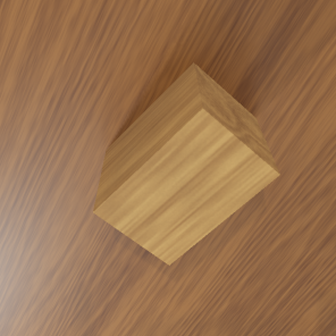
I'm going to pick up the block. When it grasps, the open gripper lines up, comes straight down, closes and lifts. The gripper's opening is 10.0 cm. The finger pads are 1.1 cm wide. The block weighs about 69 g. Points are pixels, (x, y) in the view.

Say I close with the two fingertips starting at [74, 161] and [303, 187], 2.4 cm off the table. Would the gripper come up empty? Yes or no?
No
